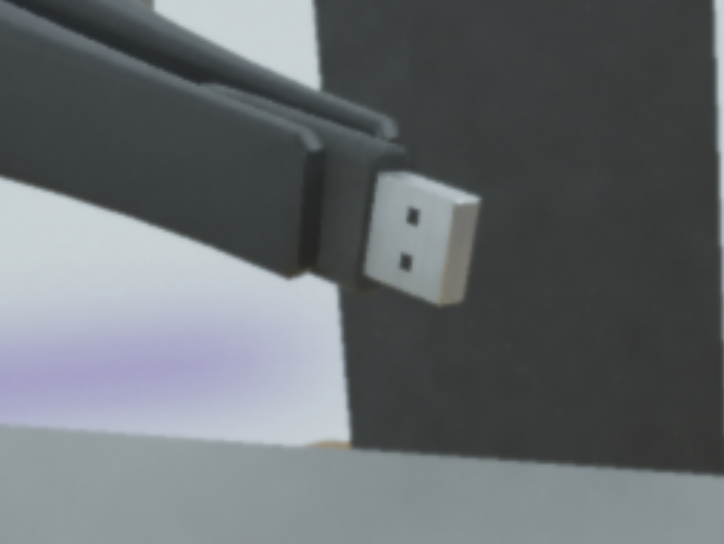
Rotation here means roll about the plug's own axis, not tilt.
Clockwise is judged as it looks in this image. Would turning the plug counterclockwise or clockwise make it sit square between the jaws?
counterclockwise
